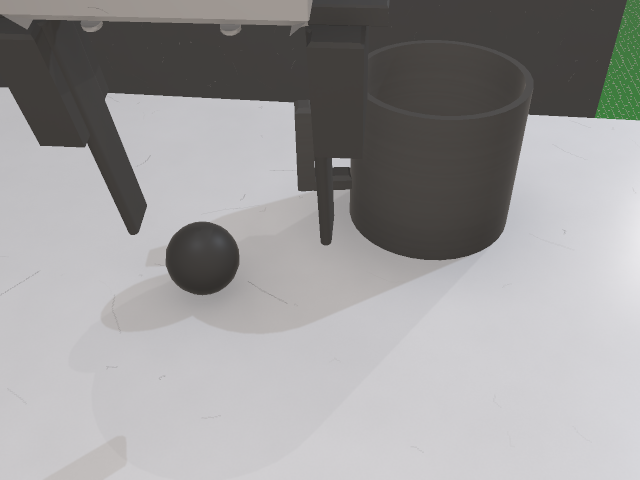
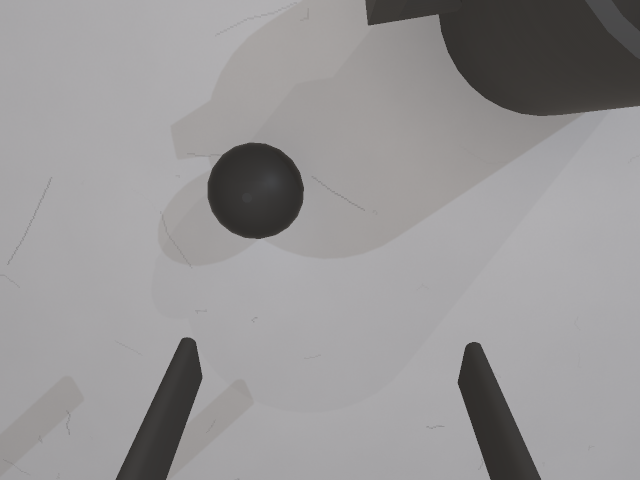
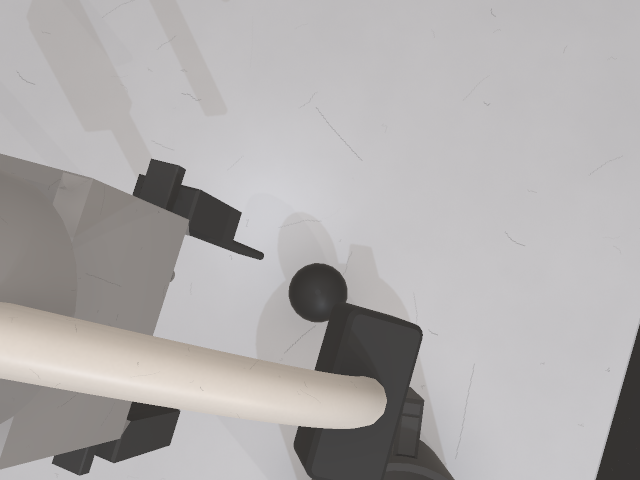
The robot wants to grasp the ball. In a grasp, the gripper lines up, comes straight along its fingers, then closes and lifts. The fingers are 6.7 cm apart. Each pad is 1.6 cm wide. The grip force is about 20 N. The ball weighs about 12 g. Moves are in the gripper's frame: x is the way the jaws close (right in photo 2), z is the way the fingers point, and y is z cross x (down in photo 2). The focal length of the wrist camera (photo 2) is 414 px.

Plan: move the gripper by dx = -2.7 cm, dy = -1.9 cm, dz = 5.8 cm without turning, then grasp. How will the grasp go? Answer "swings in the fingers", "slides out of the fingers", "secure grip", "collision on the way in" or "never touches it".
secure grip
